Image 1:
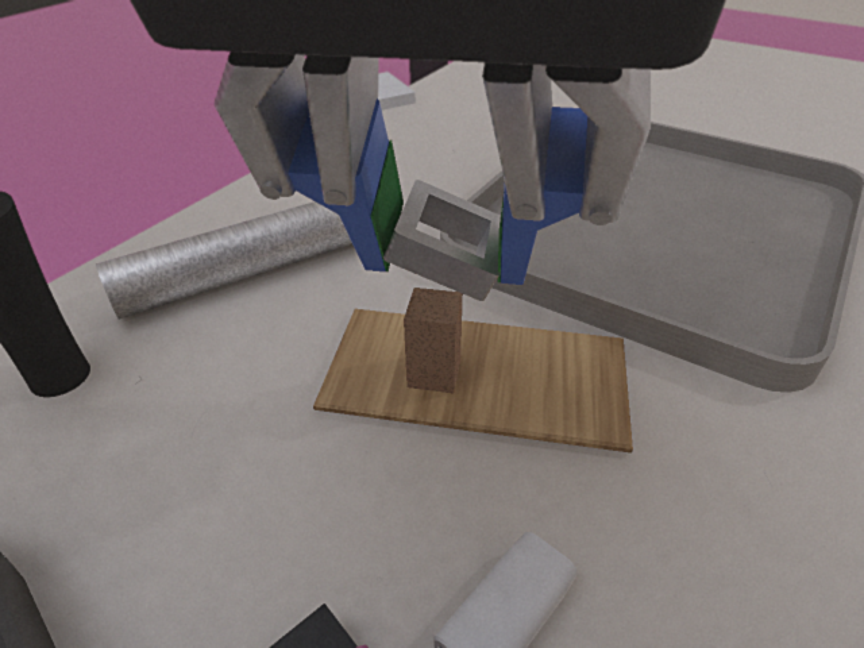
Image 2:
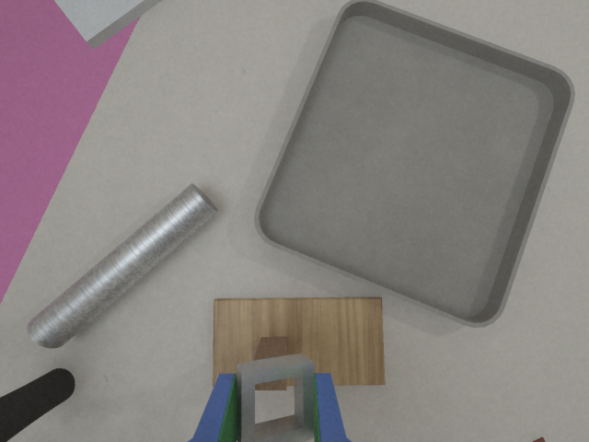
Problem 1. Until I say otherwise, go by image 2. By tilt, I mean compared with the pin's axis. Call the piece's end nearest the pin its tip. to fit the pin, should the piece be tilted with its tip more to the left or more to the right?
right
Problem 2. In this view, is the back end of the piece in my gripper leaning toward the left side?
No
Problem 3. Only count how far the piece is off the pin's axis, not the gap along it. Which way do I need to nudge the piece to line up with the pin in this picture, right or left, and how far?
Left, 2.3 mm
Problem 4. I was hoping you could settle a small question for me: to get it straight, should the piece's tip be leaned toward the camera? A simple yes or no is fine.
Yes
